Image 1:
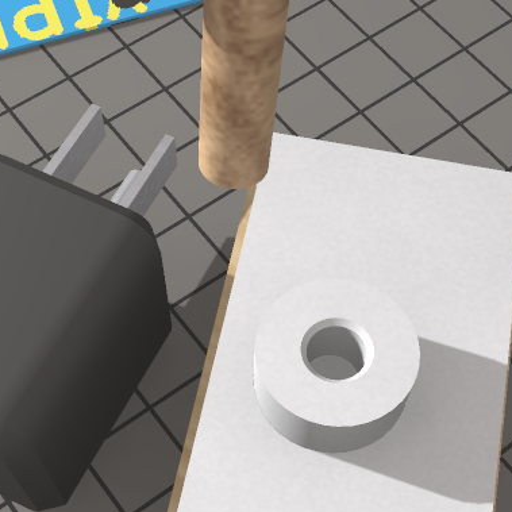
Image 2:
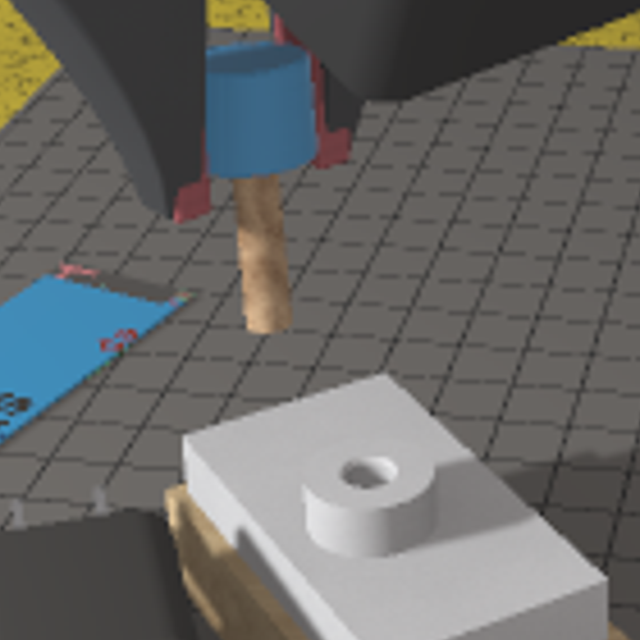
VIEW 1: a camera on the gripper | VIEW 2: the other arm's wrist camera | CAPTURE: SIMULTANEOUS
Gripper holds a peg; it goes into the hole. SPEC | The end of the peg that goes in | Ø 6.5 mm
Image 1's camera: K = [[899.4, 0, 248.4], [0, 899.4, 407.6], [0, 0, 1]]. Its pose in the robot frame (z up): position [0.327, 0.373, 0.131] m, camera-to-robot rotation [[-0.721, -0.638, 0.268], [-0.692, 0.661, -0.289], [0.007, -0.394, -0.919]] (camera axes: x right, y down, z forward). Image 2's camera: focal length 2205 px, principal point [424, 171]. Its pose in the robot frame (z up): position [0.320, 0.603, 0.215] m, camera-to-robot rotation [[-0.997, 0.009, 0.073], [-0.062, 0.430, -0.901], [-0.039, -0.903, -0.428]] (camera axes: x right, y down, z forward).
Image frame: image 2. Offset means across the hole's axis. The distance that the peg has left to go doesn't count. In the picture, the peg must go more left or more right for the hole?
More right

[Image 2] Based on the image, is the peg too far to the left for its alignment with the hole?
Yes

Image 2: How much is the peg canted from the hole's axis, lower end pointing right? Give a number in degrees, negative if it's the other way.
1

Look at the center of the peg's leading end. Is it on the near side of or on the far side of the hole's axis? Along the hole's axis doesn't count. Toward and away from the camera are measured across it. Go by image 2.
near side

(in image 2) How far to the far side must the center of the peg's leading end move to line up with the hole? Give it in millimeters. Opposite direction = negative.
2.8

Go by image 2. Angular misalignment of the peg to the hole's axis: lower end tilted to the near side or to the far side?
near side

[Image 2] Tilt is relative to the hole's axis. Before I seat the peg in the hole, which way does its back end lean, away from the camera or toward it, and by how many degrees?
Away from the camera, by 8 degrees.

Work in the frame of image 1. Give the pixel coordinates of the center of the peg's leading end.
[233, 162]

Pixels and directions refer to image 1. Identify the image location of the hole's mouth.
[337, 349]

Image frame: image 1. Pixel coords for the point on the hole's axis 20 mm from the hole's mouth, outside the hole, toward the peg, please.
[357, 256]

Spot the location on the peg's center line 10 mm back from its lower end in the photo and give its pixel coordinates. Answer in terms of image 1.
[240, 72]

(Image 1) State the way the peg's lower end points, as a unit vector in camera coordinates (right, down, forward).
[-0.07, 0.51, 0.86]

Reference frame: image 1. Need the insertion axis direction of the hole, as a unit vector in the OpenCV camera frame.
[-0.01, 0.39, 0.92]

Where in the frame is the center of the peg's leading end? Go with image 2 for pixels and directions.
[269, 324]

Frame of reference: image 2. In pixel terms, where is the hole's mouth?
[369, 471]

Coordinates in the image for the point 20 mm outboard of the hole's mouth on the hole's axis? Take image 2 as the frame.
[362, 354]

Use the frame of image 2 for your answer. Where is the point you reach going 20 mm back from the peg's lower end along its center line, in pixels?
[256, 189]

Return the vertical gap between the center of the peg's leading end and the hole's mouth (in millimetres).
27.5

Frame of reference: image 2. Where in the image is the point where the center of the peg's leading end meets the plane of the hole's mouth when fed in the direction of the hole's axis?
[283, 489]

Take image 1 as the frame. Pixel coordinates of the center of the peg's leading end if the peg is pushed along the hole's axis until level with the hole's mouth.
[235, 311]

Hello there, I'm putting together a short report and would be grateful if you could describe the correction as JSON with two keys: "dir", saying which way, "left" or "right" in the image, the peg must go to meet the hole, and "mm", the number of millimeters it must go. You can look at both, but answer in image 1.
{"dir": "right", "mm": 12.4}

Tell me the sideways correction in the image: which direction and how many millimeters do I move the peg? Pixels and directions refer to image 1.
Right, 12.4 mm
